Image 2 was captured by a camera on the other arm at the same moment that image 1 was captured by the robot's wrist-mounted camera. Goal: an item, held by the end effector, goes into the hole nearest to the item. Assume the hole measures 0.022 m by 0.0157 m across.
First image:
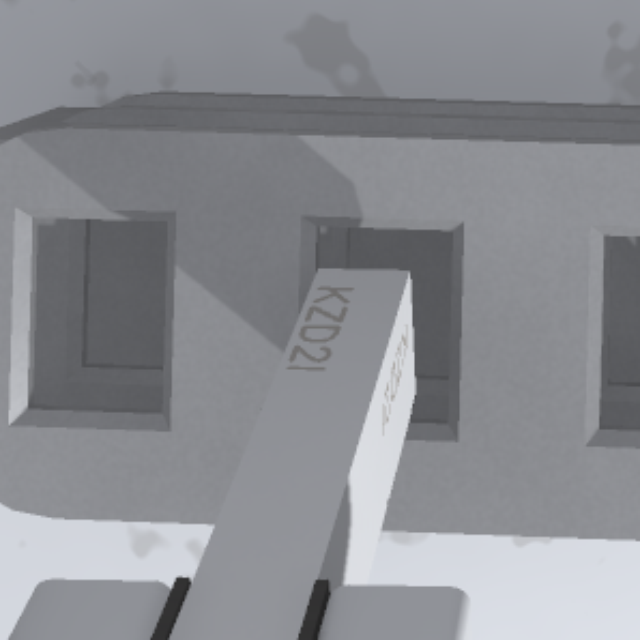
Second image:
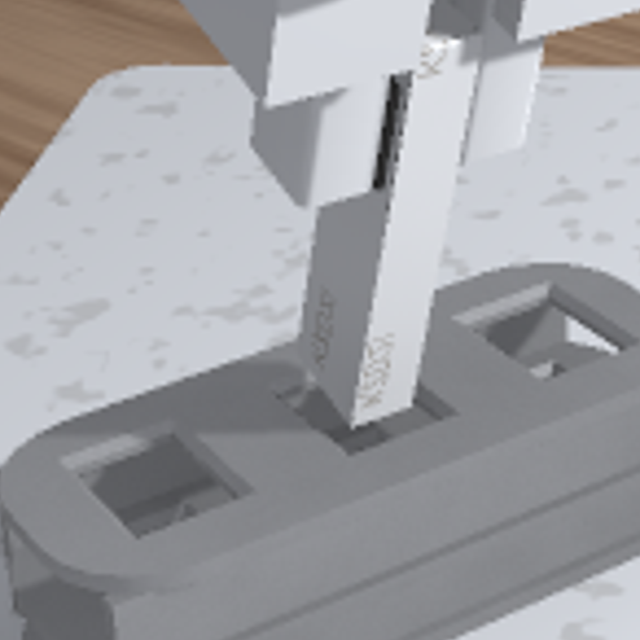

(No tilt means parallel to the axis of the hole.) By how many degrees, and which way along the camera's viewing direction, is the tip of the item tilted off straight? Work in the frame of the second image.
16° away from the camera
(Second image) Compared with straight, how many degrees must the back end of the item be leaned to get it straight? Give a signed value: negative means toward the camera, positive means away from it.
+16°
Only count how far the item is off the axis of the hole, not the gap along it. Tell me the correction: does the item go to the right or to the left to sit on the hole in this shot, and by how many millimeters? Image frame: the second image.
To the right, 0.8 millimeters
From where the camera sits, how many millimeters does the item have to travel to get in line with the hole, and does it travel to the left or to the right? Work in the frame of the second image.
0.8 mm, to the right
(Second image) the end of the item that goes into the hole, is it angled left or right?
left
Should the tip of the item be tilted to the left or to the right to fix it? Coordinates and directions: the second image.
The tip should be tilted to the right.
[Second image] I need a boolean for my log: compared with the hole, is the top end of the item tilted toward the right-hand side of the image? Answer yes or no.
yes
